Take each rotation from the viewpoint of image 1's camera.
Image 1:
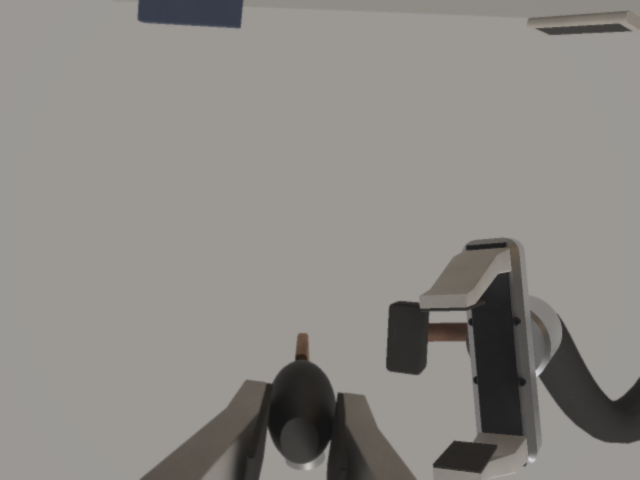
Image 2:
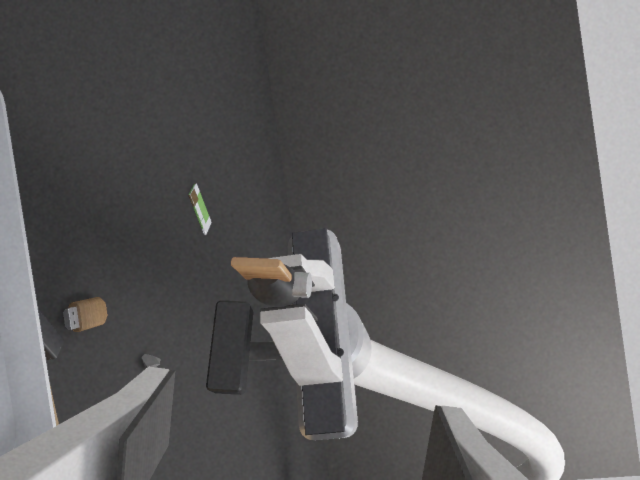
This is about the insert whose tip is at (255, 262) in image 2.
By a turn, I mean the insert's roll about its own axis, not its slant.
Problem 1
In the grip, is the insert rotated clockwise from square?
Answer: No
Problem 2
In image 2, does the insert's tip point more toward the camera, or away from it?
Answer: Toward
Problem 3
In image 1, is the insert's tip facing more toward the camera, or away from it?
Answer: Away
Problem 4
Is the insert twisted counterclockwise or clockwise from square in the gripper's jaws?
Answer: Counterclockwise
